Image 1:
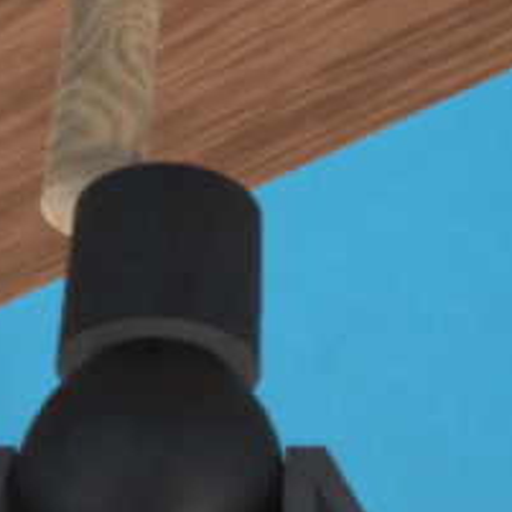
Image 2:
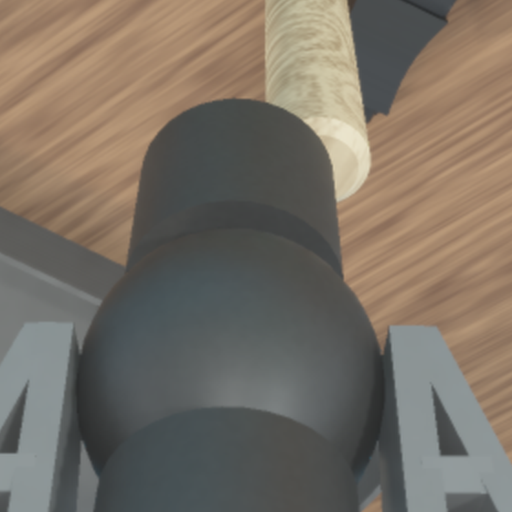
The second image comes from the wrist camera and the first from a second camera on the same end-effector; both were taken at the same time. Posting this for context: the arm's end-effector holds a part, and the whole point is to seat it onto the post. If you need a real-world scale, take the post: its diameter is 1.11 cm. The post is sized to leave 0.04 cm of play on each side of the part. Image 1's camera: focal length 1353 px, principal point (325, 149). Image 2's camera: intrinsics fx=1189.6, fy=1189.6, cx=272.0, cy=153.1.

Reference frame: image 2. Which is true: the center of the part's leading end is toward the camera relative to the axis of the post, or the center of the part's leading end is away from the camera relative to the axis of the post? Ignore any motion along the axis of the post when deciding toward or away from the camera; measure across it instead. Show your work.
Image 2: leading end at (237, 181), post at (318, 169)
Image 1: leading end at (168, 217), post at (90, 219)
Let g be the gap along the axis, d the offset away from image 2's camera, and s the offset to the right in image 2
s ≈ -8.6 mm
In image 2 it looks 0.6 mm out along the axis: 0.53 g + 0.84 d + 0.05 s = 0.6
In image 1 it looks -0.9 mm out along the axis: 0.82 g - 0.56 d + 0.13 s = -0.9
Solving: g = 0.8 mm, d = 0.7 mm
Final answer: Away
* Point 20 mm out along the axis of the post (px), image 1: (73, 382)
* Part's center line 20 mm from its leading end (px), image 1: (158, 382)
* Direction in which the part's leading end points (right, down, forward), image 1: [-0.02, -0.78, 0.62]
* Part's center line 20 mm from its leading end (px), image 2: (233, 300)
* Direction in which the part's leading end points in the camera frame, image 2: [-0.01, -0.52, 0.85]
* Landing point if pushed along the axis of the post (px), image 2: (237, 177)
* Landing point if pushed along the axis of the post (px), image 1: (169, 212)
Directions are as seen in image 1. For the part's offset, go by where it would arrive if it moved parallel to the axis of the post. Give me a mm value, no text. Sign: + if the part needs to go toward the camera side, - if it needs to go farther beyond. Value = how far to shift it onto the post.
-2.4
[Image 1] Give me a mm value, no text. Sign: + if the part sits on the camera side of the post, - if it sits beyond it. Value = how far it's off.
2.4
